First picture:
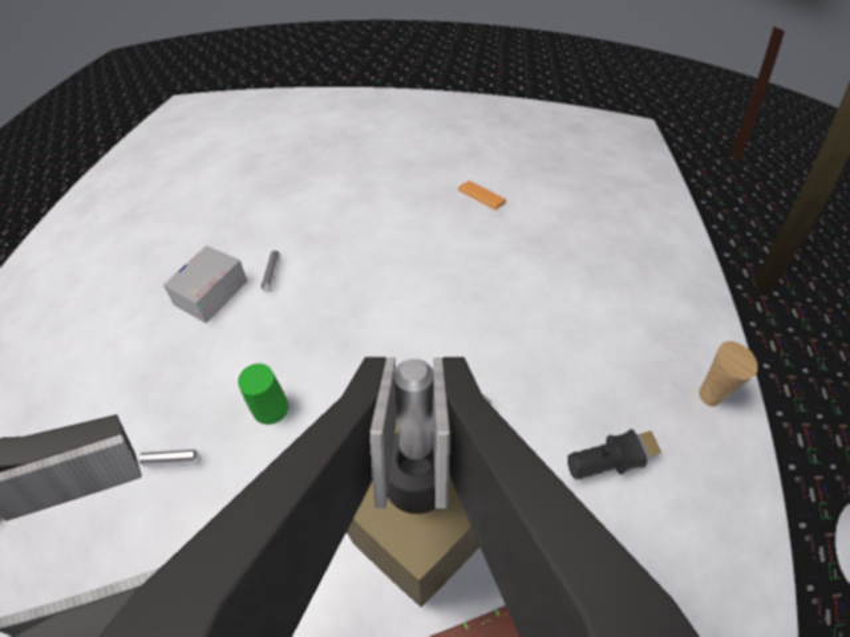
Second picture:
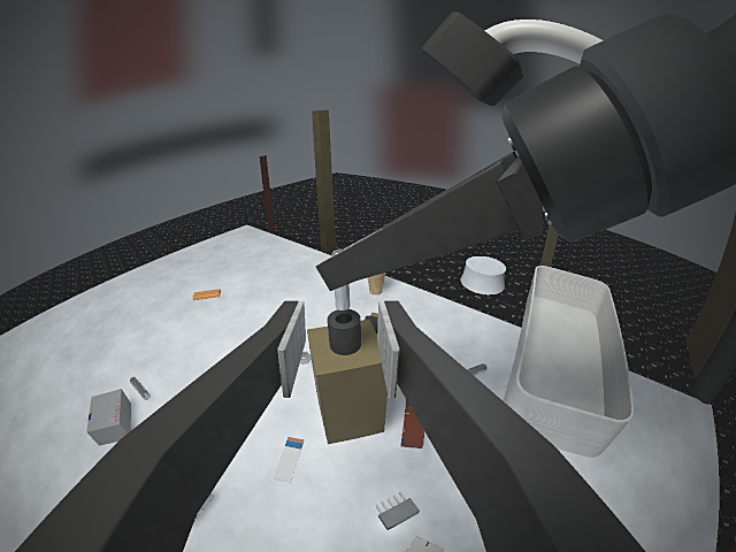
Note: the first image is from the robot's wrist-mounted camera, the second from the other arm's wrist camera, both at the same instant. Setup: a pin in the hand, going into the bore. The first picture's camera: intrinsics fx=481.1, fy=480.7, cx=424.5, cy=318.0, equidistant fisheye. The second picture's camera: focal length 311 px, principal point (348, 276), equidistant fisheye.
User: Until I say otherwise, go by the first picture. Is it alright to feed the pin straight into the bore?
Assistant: Yes. It's lined up and straight, so push it straight in.
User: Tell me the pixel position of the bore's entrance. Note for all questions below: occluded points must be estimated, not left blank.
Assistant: (415, 458)
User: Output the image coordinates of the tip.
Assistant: (416, 447)
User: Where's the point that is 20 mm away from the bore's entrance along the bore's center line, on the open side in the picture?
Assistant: (414, 429)
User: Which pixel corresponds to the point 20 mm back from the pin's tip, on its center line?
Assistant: (415, 415)
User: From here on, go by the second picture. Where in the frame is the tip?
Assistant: (343, 308)
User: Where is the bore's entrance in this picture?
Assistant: (343, 317)
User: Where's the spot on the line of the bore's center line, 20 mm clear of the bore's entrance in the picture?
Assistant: (342, 292)
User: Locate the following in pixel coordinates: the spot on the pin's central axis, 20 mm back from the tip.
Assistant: (341, 281)
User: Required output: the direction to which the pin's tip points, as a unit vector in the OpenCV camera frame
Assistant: [0.04, 0.88, 0.48]
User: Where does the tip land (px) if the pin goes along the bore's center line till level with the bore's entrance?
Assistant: (343, 317)
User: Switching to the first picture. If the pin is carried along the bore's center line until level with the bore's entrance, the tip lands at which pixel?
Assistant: (416, 457)
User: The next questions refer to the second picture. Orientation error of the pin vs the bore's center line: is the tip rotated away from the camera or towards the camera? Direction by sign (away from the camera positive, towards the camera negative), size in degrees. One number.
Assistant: 0
